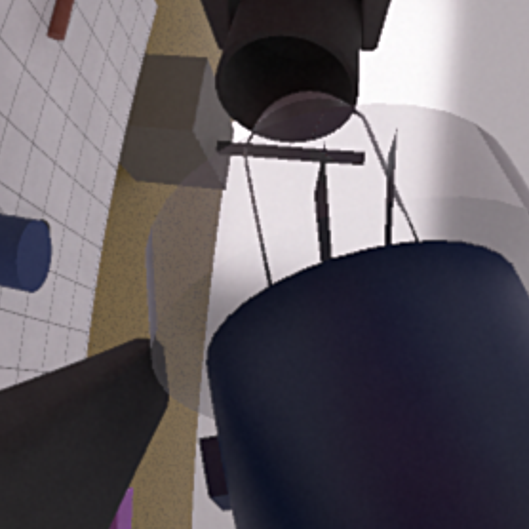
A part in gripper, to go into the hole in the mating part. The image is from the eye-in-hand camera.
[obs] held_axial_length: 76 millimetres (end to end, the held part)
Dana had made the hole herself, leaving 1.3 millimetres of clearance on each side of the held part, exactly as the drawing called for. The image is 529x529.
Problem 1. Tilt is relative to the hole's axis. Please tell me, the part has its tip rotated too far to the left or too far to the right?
Too far to the left.
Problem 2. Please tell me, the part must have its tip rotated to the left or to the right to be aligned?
To the right.
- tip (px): (303, 130)
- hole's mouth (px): (286, 91)
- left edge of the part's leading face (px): (255, 131)
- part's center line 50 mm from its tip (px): (390, 404)
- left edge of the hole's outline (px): (221, 81)
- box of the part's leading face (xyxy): [255, 91, 350, 165]
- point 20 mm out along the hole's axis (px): (272, 169)
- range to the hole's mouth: 11.1 cm
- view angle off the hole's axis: 39°
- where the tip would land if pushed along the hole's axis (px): (308, 92)
